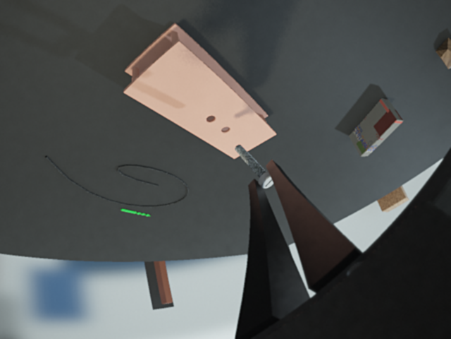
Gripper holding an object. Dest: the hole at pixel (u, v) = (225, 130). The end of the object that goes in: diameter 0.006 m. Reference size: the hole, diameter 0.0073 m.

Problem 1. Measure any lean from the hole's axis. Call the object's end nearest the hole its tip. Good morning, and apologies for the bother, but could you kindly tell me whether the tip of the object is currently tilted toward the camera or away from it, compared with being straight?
Away

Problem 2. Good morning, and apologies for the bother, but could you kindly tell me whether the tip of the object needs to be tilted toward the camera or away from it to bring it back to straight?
Toward

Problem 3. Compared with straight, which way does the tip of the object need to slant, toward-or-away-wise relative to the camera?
Toward the camera

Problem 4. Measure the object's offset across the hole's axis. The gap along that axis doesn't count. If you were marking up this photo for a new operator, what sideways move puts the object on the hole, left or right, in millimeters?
Left, 4.8 mm

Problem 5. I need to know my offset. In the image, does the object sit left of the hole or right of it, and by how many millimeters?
Right of it, 4.8 mm

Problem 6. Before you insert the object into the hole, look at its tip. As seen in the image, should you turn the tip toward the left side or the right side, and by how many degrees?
The right side, 18.6 degrees

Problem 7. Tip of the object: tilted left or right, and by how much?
Left by 18.6°

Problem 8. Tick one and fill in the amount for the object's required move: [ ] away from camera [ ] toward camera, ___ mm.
Away from camera, 13.7 mm

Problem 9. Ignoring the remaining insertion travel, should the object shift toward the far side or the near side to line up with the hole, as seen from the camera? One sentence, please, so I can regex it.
It should shift toward the far side.
